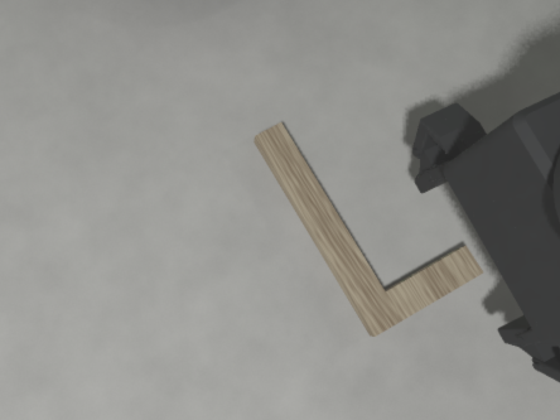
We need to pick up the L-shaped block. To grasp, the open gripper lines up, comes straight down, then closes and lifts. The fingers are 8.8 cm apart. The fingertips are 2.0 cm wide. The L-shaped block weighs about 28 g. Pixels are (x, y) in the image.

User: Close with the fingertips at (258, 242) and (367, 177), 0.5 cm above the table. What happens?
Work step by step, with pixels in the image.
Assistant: Way in: clear.
The fingers overlap it by 0.5 cm from their tips.
Width at the pads: 2.1 cm
Once gripped, the pads press on it head-on.
Weight: about 28 g
Center of mass: (355, 243), 3.6 cm horizontally from the middle of where it's gripped
The pads can hold that.
Answer: It's held firmly, and lifts cleanly.
